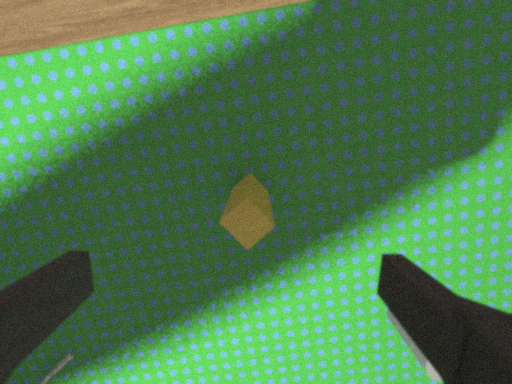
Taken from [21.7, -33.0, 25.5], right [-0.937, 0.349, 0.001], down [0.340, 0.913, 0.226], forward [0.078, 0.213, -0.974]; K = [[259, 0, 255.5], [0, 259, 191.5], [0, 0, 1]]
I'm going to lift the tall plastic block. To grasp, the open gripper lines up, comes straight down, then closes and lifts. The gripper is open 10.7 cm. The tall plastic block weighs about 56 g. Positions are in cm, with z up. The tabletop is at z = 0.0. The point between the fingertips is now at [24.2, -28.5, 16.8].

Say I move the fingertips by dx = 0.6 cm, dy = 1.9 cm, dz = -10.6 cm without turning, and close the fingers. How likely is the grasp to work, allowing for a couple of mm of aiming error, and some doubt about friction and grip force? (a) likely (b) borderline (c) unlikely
c

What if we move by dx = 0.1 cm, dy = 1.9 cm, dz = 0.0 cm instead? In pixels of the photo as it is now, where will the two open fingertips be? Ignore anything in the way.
[113, 313] and [389, 315]

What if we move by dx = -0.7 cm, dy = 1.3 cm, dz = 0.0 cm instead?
[123, 294] and [404, 296]

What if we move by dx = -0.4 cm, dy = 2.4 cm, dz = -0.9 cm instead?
[141, 304] and [392, 306]

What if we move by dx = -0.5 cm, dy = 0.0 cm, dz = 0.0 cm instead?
[103, 267] and [391, 270]
